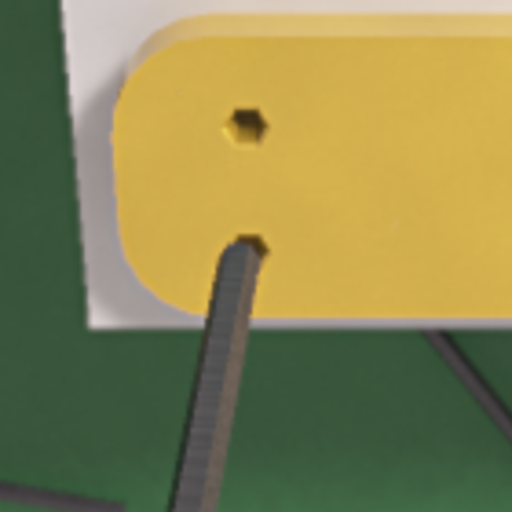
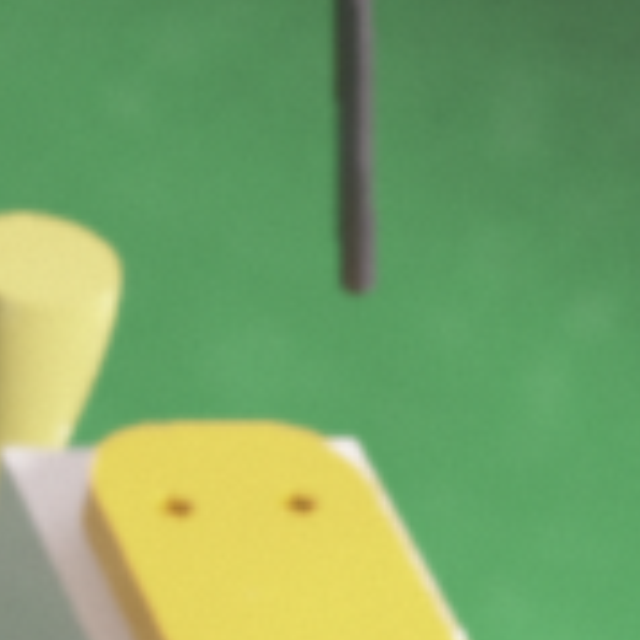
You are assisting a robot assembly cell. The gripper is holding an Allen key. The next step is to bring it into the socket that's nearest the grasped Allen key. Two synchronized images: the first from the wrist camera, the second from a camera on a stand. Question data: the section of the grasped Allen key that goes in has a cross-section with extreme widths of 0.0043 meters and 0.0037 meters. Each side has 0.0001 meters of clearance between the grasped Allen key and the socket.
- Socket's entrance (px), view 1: (245, 128)
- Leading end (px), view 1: (240, 257)
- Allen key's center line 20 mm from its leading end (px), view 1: (212, 398)
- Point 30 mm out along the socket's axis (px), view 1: (239, 253)
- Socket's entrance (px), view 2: (298, 501)
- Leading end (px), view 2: (357, 287)
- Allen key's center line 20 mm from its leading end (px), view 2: (354, 136)
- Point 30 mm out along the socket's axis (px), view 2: (354, 294)
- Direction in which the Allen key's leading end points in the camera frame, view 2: [0.15, 0.84, 0.53]
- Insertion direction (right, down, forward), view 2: [-0.07, 0.80, 0.60]
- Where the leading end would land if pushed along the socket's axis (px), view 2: (298, 501)
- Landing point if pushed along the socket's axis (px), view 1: (246, 127)
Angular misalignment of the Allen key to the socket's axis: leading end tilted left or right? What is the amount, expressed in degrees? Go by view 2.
13° right
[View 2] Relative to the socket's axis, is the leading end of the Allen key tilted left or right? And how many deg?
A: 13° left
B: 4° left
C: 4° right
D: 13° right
D
